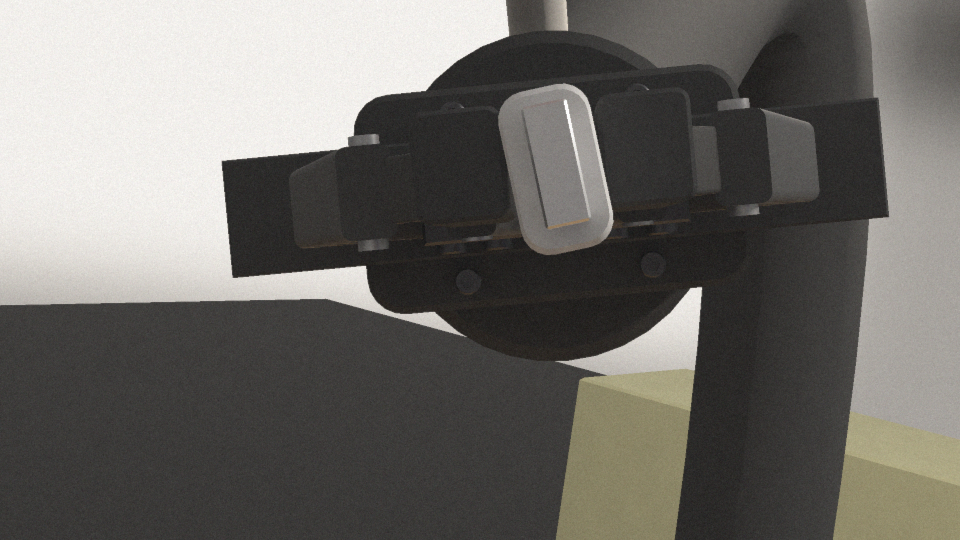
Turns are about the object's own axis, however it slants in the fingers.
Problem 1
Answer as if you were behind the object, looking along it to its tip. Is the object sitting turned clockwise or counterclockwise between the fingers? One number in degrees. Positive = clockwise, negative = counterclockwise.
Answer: 7
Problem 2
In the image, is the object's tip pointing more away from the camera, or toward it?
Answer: Toward
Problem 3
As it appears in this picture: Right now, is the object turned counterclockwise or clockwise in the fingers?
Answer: Counterclockwise
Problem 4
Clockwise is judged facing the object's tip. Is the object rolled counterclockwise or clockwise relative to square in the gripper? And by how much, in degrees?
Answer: 7° counterclockwise
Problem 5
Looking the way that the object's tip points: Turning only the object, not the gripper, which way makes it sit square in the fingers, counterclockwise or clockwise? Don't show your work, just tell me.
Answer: Counterclockwise
